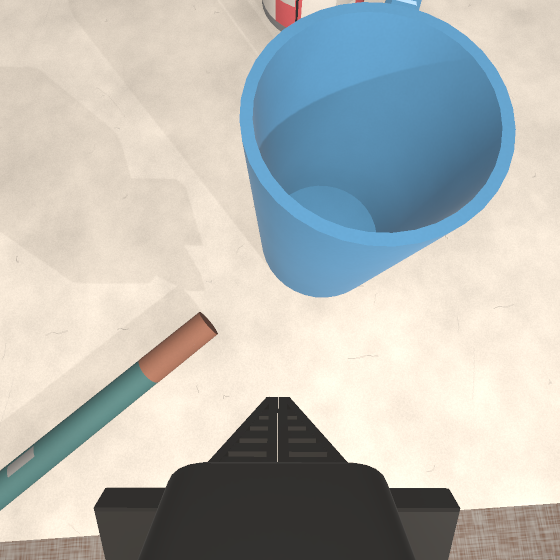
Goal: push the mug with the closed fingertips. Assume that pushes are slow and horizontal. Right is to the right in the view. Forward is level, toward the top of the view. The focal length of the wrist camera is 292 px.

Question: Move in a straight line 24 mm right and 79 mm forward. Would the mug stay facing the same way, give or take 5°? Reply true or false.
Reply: true
